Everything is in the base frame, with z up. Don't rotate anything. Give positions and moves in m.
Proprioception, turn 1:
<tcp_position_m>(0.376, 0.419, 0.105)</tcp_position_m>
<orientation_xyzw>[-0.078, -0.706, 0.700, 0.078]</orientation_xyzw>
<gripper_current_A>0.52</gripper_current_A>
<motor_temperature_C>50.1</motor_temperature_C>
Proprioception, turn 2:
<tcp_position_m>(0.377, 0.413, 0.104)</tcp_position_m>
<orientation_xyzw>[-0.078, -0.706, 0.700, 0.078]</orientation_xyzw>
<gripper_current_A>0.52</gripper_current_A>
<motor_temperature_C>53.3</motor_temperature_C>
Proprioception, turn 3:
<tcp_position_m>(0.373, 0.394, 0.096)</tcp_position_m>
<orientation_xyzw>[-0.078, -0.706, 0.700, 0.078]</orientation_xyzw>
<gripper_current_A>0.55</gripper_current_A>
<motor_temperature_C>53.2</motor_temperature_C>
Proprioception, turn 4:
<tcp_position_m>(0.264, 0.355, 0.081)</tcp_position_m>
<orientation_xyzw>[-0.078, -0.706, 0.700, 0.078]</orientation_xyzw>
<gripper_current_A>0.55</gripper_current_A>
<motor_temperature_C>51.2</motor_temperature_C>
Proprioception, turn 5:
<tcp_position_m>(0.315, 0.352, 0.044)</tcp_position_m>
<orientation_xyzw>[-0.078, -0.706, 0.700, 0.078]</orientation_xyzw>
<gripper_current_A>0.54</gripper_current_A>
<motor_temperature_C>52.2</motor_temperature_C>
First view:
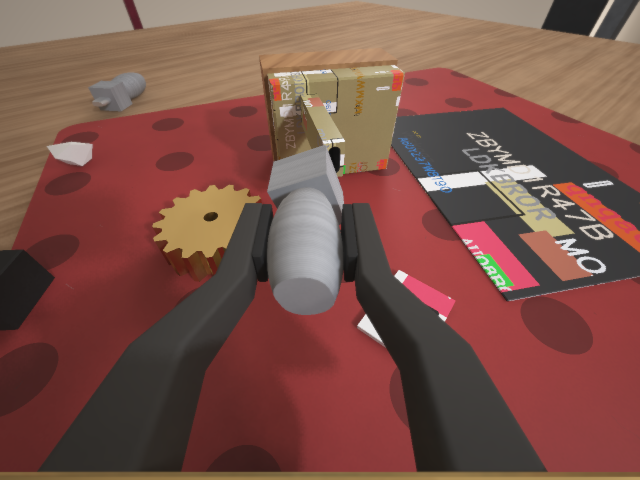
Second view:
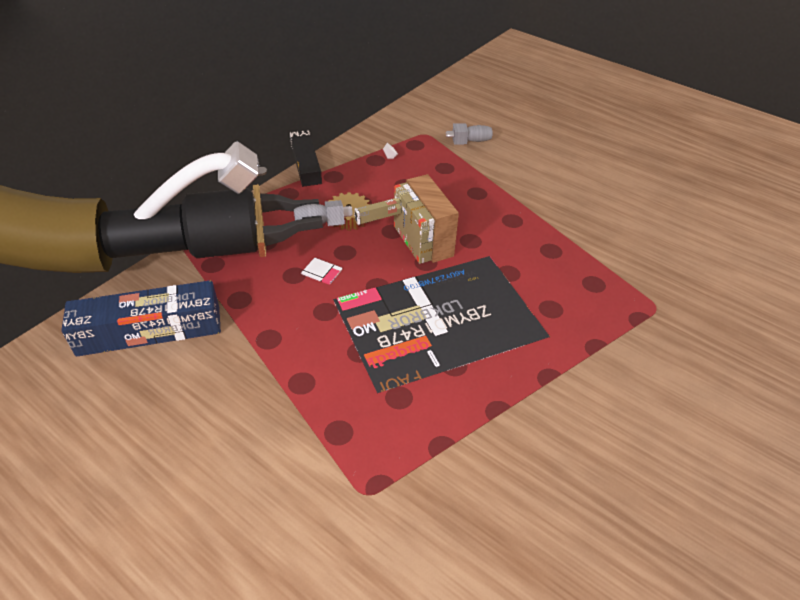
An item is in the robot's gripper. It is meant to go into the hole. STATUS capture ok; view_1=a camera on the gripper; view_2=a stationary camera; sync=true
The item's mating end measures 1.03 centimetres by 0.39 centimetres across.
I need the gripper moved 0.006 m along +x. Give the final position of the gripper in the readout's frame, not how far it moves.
(0.321, 0.352, 0.044)
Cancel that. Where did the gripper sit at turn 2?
(0.377, 0.413, 0.104)
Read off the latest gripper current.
0.54 A
